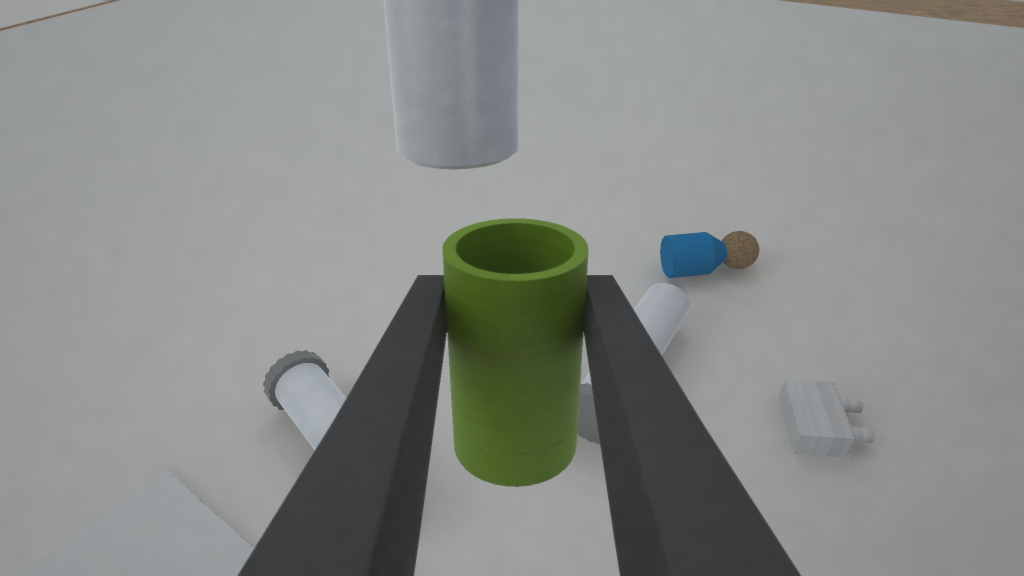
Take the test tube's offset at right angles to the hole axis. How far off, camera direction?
5.4 mm too far from the camera.
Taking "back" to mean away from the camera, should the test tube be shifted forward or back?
forward
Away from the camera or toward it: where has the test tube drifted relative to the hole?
Away from it
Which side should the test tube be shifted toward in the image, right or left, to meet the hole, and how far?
Right, 11.6 mm
